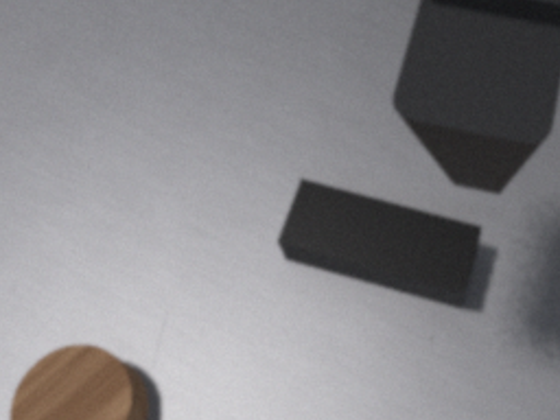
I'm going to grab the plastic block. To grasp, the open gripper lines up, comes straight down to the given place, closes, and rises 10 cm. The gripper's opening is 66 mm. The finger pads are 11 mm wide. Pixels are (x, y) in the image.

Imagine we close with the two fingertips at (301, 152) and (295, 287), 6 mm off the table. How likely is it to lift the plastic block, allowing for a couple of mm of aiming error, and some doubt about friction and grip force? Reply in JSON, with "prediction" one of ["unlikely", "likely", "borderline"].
{"prediction": "borderline"}
